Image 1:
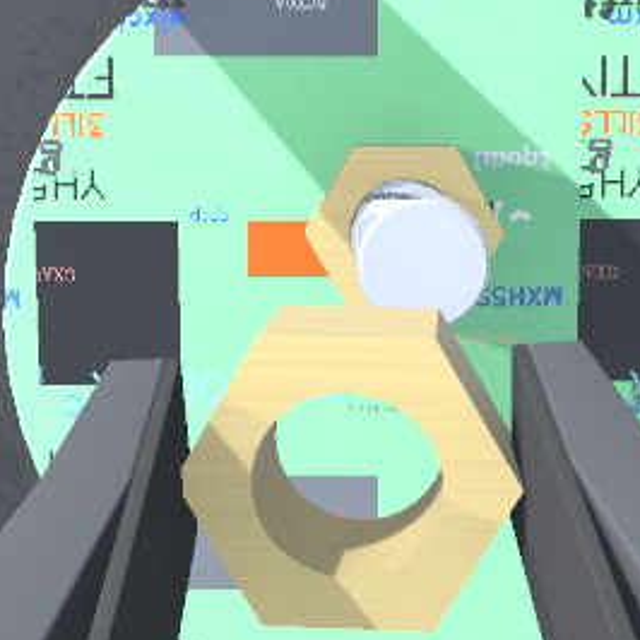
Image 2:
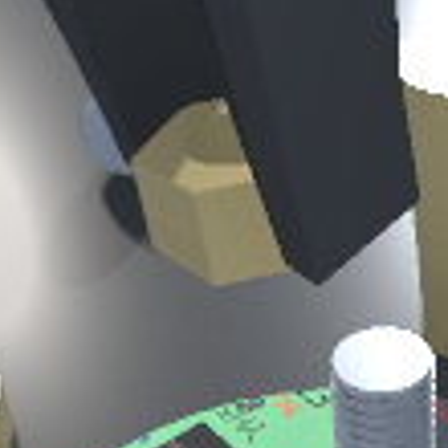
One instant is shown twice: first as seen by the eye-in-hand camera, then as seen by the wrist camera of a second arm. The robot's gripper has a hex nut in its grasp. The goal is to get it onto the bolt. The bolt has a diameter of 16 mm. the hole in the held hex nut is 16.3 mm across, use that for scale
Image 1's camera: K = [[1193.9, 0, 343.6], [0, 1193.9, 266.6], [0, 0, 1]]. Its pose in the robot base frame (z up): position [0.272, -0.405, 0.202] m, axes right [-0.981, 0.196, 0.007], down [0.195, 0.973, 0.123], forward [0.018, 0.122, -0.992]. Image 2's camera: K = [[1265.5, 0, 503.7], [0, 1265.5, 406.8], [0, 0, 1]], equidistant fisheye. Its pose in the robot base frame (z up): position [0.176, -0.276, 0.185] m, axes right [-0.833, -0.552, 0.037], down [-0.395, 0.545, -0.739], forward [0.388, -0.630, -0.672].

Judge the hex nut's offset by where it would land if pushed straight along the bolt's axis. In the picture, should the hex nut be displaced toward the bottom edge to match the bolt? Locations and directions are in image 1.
No
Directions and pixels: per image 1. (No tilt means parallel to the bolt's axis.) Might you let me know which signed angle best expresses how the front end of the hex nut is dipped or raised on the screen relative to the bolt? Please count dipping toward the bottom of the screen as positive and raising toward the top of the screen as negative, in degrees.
-2°
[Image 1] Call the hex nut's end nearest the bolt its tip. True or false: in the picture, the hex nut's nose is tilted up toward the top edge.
True
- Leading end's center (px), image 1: (360, 438)
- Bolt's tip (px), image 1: (424, 265)
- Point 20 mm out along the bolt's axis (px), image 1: (438, 290)
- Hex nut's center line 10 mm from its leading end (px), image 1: (350, 472)
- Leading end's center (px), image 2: (262, 225)
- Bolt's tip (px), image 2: (382, 358)
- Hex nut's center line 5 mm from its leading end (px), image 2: (255, 193)
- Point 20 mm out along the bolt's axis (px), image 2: (378, 246)
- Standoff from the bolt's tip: 25.8 mm
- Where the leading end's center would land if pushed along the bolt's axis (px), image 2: (276, 373)
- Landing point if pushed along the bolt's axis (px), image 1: (355, 379)
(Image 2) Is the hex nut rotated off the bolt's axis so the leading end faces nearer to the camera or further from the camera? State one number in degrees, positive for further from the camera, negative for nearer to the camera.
-4
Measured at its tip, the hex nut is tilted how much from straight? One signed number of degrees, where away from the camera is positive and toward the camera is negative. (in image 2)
-4°
